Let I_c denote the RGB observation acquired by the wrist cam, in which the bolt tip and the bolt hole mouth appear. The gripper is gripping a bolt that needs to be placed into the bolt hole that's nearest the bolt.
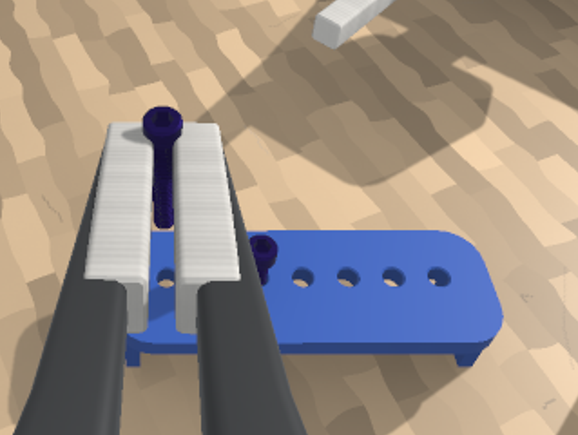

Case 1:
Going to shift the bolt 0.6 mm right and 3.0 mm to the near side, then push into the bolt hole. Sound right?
Not yet. That move goes the wrong way. Swing the bolt's top 3 degrees to the far side, pivoting on its tip. Shift the bolt 0.6 mm right and 3.0 mm to the far side. Then push it straight in.
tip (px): (164, 221)
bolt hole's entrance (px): (166, 277)
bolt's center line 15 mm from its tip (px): (163, 171)
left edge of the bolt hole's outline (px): (156, 277)
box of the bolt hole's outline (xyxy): [156, 268, 176, 286]
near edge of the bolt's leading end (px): (164, 230)
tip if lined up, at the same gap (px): (167, 207)
